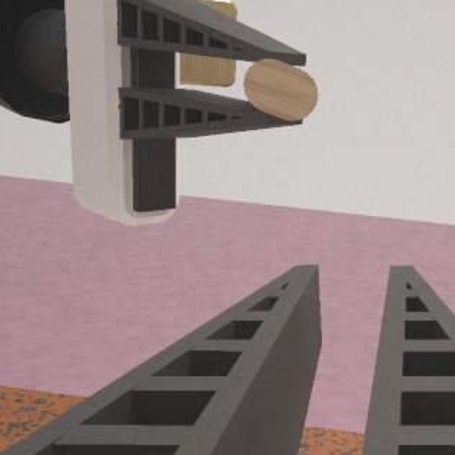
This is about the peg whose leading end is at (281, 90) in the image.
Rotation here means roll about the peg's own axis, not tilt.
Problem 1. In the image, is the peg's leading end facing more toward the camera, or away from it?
Toward

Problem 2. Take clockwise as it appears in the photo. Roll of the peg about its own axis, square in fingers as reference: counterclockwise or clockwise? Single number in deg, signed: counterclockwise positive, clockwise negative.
-16

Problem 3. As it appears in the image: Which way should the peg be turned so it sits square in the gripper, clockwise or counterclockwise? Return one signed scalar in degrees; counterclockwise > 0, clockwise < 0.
16
